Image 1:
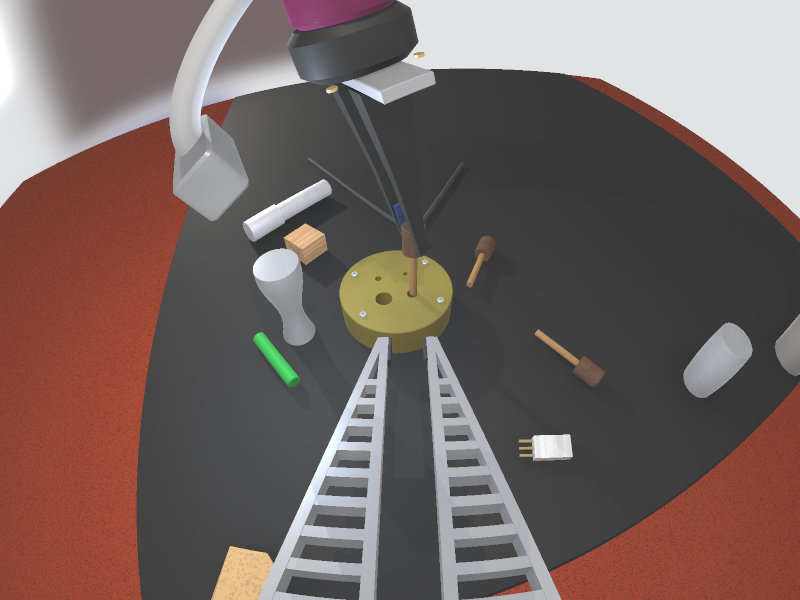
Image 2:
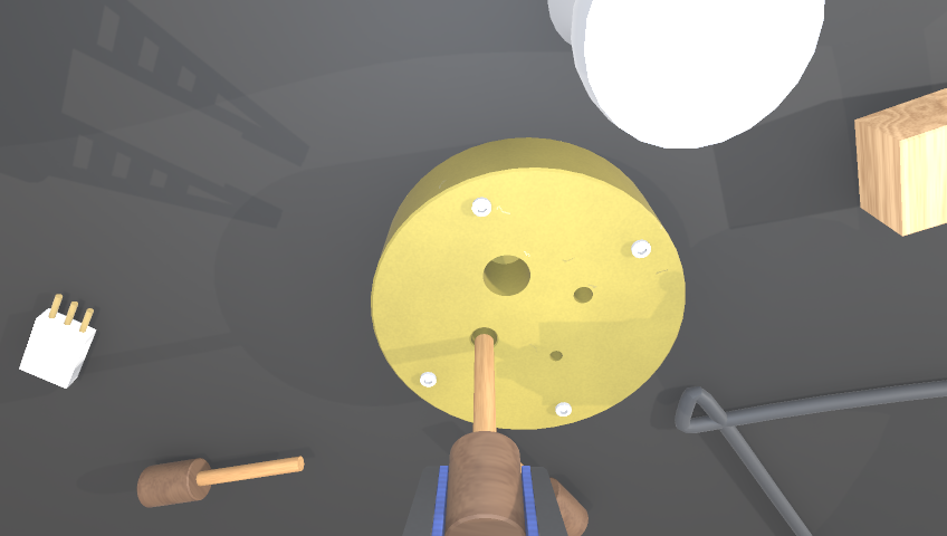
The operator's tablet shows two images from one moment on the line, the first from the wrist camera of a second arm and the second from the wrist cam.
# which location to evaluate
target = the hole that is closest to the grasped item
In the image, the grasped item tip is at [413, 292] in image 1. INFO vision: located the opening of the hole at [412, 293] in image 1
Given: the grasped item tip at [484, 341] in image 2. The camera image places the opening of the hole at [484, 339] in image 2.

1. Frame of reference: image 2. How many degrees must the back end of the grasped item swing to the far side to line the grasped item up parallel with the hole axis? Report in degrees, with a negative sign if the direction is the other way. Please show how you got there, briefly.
Tip at [484, 341]
50 mm back along its center line: [484, 483]
If it were straight, that would be at [484, 483]
The difference has a component of 0.1 px to the near side
At about 3.17 px/mm, that's 0.1 / 3.17 = 0.0 mm
Its back end leans asin(0.0 / 50) = 0° that way
Answer: 0
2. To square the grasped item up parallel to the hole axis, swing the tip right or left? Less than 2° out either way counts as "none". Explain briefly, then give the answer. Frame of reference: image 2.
Tip at [484, 341]
50 mm back along its center line: [484, 483]
If it were straight, that would be at [484, 483]
The difference has a component of 0.3 px right
At about 4.67 px/mm, that's 0.3 / 4.67 = 0.1 mm
Its back end leans asin(0.1 / 50) = 0° that way
Answer: none
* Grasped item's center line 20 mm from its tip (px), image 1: [413, 274]
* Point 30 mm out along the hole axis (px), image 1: [412, 264]
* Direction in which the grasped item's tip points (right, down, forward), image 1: [0.02, 0.67, 0.75]
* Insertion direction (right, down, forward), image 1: [0.02, 0.67, 0.75]
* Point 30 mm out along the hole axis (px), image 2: [484, 413]
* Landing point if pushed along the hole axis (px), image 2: [484, 341]
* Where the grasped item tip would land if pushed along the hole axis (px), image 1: [413, 293]
